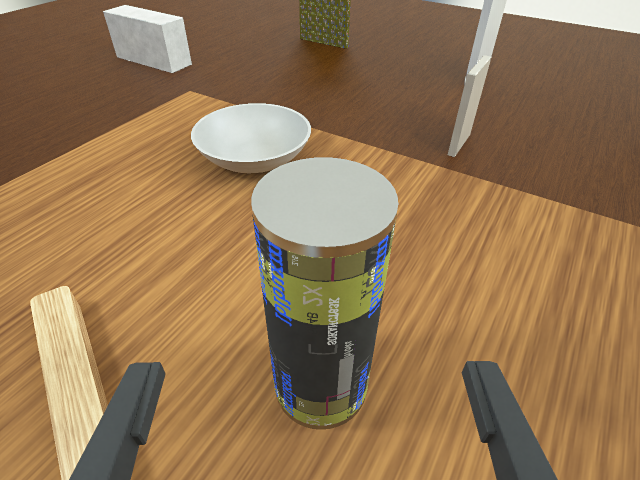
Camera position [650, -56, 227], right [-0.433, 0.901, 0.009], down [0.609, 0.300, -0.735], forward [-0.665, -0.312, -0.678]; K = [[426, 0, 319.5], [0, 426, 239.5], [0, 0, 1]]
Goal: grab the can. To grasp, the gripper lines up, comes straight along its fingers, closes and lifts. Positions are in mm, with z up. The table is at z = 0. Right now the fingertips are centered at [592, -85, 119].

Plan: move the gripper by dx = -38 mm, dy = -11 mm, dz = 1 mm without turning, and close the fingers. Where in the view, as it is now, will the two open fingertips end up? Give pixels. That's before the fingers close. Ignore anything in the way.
[212, 263] and [455, 263]

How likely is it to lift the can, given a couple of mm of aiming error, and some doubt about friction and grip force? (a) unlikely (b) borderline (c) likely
a

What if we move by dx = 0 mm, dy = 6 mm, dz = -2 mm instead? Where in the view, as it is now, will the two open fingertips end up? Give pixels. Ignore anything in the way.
[182, 379] and [483, 377]

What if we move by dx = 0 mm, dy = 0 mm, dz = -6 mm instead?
[168, 378] and [458, 376]

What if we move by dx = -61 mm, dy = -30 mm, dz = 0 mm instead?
[207, 213] and [419, 214]

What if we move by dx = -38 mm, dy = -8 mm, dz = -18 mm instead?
[226, 303] and [452, 302]
